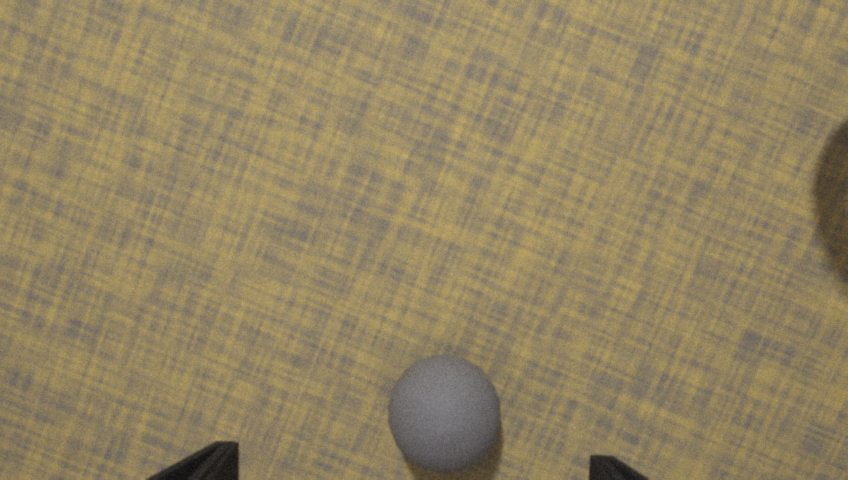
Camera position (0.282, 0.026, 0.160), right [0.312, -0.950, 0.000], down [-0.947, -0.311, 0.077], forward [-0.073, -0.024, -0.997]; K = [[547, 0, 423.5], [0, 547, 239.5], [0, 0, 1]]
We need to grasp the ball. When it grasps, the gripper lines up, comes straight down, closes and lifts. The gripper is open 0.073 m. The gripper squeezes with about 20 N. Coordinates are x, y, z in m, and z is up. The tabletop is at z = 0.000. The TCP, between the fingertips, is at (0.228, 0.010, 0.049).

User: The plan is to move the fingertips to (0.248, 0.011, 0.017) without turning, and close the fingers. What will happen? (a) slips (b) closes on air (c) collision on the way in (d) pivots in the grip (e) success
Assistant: b

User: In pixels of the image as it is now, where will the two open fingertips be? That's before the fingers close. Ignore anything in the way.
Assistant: (298, 332) and (573, 342)
